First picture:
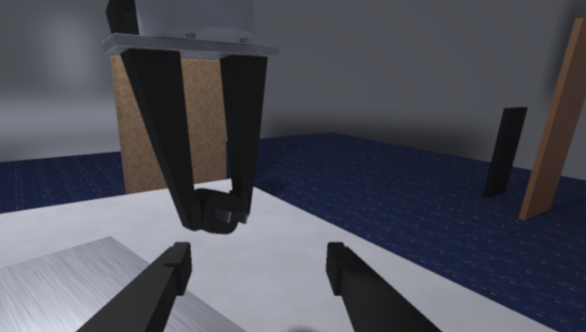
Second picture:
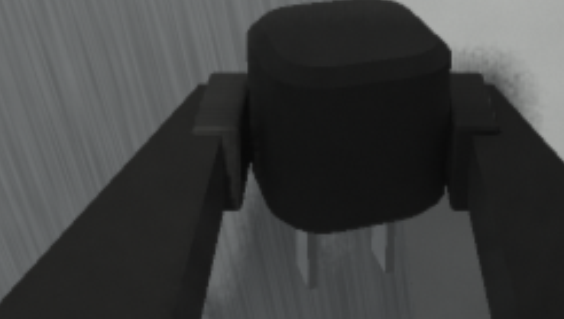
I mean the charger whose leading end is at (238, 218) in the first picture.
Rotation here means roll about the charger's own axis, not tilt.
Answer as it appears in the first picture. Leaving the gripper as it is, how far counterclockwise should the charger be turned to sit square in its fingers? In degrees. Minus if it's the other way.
18
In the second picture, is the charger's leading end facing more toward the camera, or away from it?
away
